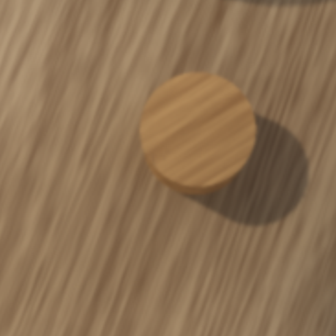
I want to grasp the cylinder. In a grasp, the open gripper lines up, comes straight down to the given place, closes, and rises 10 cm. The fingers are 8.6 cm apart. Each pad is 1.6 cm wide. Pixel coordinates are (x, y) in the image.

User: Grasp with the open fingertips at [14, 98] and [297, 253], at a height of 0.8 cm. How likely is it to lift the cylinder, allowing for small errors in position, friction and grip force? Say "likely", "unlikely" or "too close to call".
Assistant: too close to call
